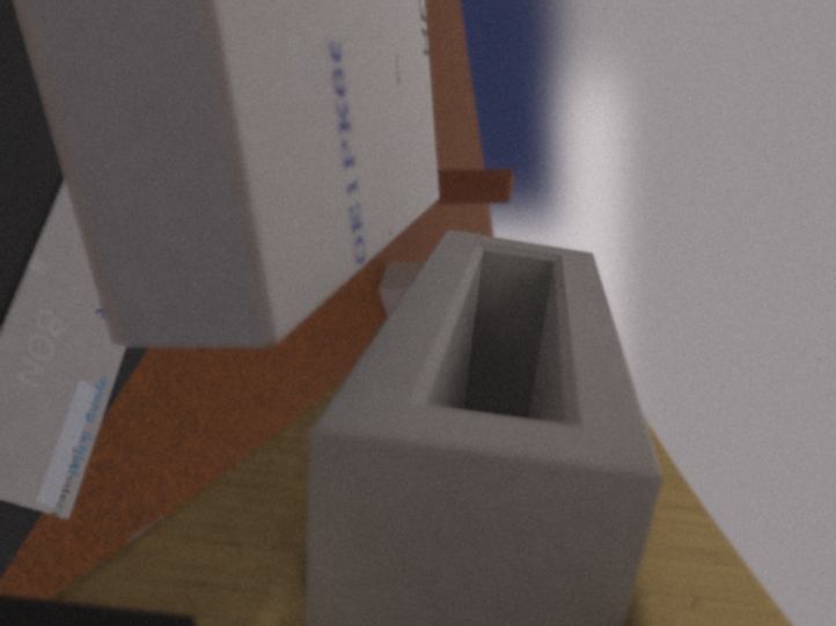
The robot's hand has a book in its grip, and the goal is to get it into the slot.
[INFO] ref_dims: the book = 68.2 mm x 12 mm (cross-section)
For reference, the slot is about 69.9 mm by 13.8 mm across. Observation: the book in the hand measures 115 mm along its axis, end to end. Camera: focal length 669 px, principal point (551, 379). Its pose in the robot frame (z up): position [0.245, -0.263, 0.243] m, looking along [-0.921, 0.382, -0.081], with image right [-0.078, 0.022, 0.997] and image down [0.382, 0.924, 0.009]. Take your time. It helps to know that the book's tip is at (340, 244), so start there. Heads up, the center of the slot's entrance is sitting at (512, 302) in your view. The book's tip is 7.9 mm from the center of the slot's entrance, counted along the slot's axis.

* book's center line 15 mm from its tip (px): (321, 108)
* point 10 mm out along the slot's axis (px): (522, 233)
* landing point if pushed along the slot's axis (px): (337, 307)

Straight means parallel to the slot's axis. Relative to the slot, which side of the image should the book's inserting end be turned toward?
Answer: Left

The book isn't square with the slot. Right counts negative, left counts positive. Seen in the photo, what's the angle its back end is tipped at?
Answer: 10°

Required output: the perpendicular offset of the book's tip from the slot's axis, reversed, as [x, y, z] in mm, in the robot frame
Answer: [-15.1, 3.6, 19.5]

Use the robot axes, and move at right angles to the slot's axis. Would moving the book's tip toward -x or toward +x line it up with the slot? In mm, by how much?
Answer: 15.1 mm -x

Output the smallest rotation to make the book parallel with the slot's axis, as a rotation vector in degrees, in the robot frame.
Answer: [-10, 0, -1]

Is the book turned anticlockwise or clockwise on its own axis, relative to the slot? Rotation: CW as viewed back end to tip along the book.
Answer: clockwise

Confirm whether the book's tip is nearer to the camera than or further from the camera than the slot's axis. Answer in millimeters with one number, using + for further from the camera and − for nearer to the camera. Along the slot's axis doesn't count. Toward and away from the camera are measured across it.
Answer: -10.6

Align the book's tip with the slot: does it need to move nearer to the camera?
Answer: no
